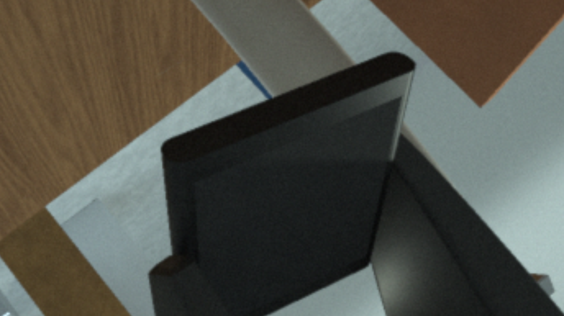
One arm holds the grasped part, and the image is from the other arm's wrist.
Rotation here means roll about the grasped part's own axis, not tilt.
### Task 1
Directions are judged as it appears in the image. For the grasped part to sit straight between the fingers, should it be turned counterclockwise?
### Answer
Yes
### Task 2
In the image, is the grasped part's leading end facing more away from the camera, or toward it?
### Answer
Toward
